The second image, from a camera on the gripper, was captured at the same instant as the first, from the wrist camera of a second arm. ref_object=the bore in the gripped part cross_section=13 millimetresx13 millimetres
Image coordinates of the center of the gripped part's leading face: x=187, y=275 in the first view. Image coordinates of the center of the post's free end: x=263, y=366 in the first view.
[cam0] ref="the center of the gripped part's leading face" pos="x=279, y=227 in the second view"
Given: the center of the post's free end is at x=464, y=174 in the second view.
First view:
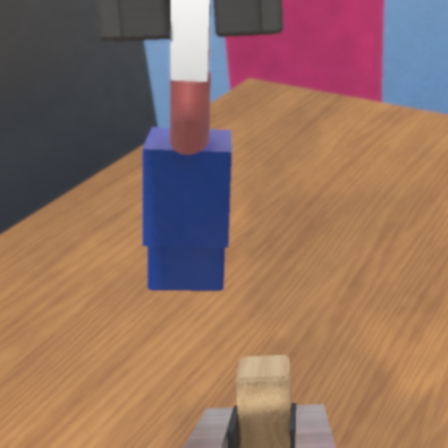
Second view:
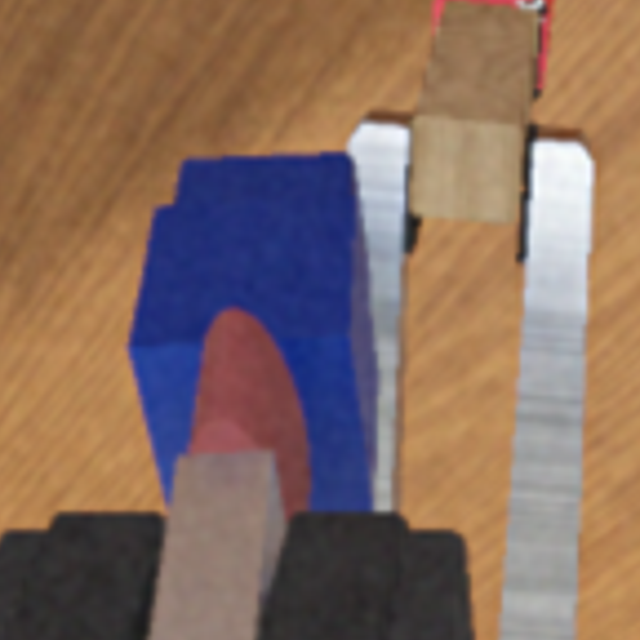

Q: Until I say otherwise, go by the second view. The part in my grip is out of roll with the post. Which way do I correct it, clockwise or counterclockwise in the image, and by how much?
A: Clockwise, by 6°.
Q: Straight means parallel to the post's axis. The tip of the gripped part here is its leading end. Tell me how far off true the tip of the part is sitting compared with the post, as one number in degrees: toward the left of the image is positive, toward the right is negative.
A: 7°
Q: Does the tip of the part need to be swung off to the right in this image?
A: Yes.
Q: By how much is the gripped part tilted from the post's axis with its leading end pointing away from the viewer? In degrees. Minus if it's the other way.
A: -4
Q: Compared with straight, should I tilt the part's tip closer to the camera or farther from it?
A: Farther from the camera.
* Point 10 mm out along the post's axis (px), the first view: x=260, y=326
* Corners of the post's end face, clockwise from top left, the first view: x=242, y=356, x=285, y=355, x=284, y=375, x=238, y=377
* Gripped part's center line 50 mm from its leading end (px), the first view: x=191, y=62
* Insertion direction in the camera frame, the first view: [0.04, 0.98, 0.20]
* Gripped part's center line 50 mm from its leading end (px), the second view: x=243, y=569
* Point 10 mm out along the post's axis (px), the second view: x=456, y=215
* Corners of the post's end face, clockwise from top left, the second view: x=418, y=125, x=514, y=135, x=509, y=221, x=415, y=212
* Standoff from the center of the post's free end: 22 mm
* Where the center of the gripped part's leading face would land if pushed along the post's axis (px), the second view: x=313, y=133
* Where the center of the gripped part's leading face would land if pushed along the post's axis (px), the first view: x=194, y=362
